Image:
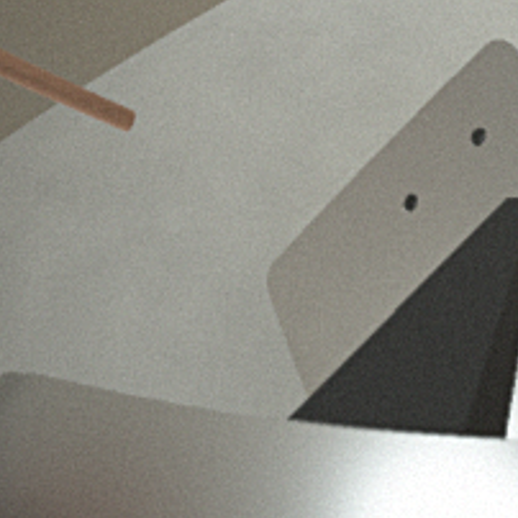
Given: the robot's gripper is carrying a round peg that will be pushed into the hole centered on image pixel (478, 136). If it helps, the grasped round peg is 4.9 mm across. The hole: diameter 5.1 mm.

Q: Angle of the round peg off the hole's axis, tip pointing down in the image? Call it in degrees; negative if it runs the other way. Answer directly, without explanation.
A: 0
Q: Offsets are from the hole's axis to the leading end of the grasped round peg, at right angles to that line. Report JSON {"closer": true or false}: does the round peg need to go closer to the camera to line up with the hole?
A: {"closer": true}
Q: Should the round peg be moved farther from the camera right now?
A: No
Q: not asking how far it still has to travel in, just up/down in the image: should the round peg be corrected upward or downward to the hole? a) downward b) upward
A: b
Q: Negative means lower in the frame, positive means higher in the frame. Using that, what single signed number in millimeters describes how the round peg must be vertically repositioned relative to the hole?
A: +31 mm
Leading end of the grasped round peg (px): [130, 121]
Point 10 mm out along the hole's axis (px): [455, 124]
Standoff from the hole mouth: 82 mm
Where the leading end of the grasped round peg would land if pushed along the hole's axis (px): [379, 215]
